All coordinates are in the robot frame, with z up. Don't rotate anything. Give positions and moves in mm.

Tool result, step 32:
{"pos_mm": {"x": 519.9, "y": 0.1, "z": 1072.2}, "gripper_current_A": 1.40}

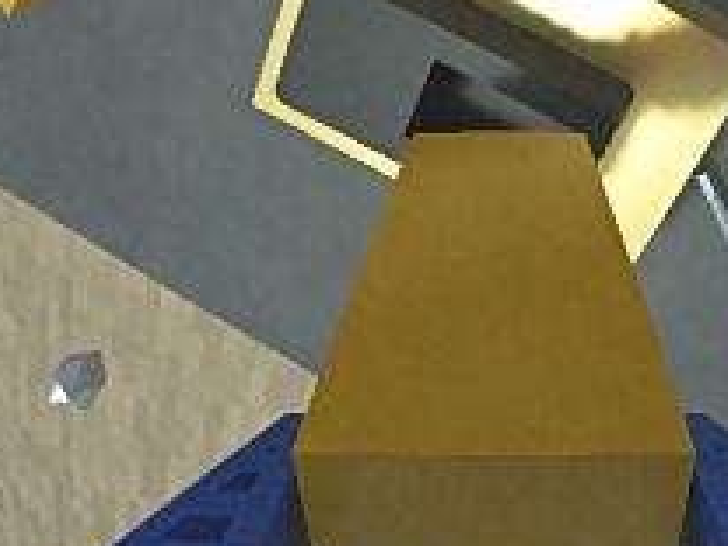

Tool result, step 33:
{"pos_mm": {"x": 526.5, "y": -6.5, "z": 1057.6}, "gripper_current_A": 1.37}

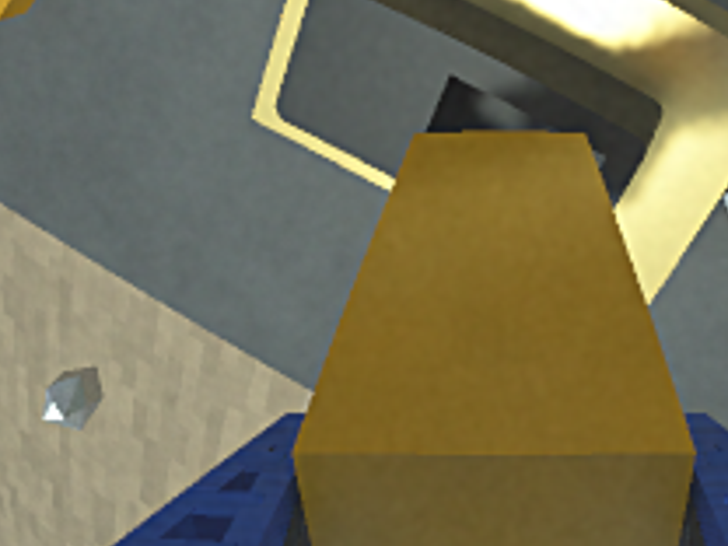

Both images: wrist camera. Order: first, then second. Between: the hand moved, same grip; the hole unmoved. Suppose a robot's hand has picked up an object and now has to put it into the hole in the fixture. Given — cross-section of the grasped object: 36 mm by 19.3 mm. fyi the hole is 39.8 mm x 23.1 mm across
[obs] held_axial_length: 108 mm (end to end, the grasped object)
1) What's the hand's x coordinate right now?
526.5 mm
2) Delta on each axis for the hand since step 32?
{"x": 6.6, "y": -6.6, "z": -14.6}
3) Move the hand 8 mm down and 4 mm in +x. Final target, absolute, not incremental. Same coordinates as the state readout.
{"x": 530.5, "y": -6.5, "z": 1049.6}
